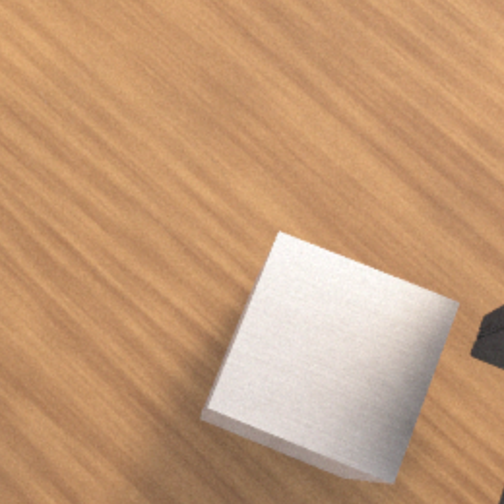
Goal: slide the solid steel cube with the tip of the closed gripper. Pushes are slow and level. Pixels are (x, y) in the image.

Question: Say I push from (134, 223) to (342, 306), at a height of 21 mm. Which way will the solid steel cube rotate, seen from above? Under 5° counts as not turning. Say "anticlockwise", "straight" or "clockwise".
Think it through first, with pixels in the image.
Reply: In the image, it goes mostly right.
The center of mass is at (314, 367).
The push's line passes above the center of mass.
Pushing right, above the center of mass, turns it clockwise.
Answer: clockwise
